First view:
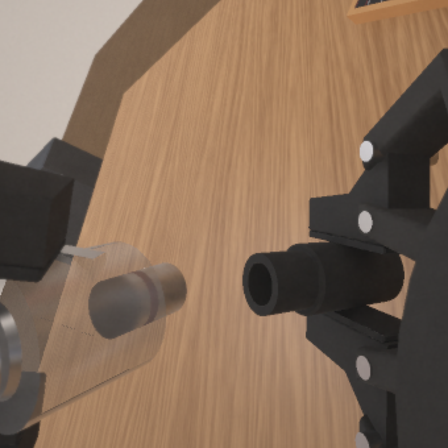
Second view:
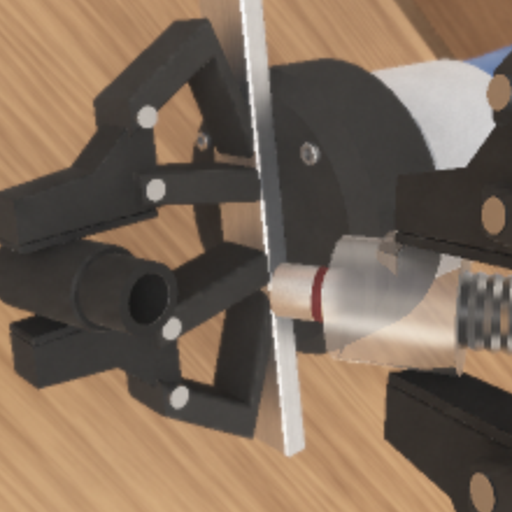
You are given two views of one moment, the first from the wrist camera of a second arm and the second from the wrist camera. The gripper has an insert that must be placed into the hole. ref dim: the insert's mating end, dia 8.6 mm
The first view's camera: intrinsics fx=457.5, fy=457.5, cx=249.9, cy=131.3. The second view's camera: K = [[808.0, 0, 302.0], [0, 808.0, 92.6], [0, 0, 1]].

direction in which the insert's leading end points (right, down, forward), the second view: [-0.95, -0.03, 0.31]
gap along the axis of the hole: 25 mm
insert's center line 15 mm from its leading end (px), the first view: (98, 312)

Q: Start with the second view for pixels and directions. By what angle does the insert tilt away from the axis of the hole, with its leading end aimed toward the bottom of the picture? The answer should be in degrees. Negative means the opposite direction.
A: 5

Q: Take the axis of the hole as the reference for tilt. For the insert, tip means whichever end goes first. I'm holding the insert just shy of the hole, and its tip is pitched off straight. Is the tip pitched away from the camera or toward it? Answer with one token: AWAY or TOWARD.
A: TOWARD
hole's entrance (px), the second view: (149, 298)
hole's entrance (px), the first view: (259, 284)
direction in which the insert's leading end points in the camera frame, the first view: [0.56, 0.03, 0.83]
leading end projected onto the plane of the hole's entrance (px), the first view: (280, 274)

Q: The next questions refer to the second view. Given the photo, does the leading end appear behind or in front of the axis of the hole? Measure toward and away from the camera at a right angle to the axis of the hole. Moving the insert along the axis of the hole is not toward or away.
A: behind
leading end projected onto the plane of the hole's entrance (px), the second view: (177, 268)
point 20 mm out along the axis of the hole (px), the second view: (229, 318)
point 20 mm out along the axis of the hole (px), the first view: (176, 294)

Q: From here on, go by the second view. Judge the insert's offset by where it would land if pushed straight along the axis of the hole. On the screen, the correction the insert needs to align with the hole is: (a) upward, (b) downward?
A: (b) downward

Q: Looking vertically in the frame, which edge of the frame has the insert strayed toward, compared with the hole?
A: The top edge
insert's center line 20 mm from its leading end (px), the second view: (398, 302)
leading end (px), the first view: (169, 287)
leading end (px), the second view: (279, 289)

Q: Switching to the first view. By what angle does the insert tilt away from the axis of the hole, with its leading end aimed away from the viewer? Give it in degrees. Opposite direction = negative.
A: 19

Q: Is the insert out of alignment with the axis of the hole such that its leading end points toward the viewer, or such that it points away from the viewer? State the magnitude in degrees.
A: 19° away

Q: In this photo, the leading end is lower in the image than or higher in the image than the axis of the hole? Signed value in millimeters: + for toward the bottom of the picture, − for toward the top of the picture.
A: -1
